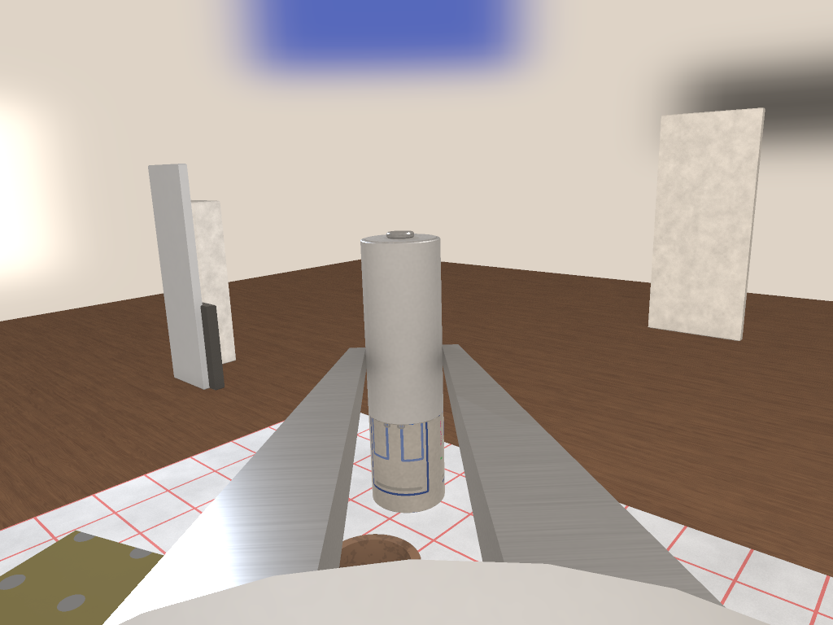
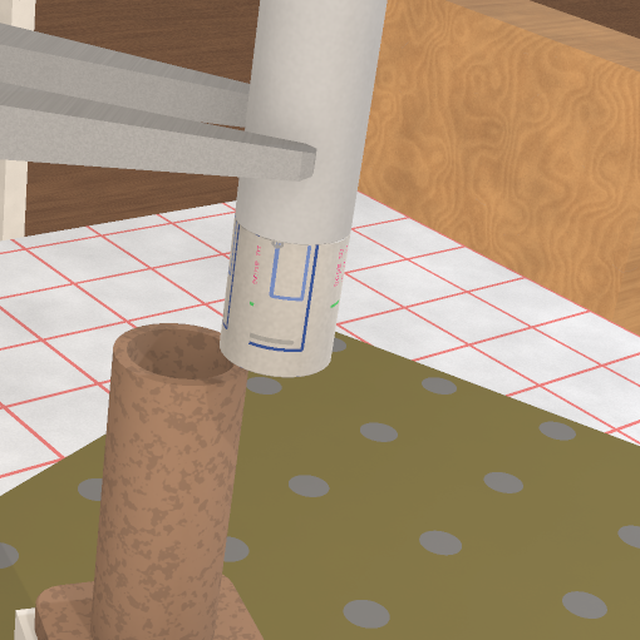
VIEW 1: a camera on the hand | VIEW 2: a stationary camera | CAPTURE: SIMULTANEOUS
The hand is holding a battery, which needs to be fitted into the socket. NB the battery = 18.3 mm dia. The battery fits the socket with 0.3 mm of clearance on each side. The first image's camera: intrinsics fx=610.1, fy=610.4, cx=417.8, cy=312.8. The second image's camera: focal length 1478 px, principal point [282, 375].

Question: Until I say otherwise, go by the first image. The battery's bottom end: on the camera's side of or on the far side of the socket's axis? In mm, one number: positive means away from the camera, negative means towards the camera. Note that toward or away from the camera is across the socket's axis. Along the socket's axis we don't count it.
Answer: 16.2
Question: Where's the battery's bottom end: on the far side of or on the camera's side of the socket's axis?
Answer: Far side
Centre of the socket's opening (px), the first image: [370, 563]
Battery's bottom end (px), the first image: [408, 494]
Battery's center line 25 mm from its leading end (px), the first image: [405, 401]
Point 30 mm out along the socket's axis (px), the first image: [364, 443]
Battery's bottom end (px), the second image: [275, 352]
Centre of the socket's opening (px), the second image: [181, 353]
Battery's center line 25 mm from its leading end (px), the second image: [294, 209]
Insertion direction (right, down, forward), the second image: [-0.12, 0.88, 0.46]
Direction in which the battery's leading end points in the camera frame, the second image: [-0.12, 0.88, 0.46]
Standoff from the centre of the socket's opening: 7.7 mm
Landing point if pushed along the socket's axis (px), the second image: [269, 394]
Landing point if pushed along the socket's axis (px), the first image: [409, 521]
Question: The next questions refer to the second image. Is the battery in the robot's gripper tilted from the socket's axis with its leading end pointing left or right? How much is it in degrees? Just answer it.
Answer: 0°
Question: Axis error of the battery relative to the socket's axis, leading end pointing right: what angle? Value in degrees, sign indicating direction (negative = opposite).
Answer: 0
